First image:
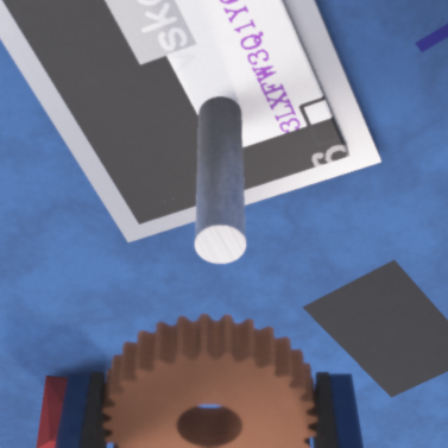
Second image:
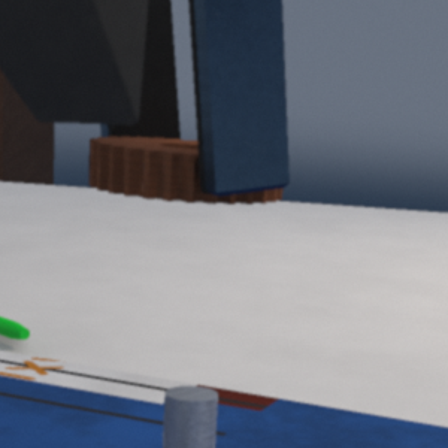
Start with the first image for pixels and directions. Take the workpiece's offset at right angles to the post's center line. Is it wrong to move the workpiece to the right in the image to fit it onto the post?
No
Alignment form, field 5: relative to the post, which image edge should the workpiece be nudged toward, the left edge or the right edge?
Right edge
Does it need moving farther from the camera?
Yes.
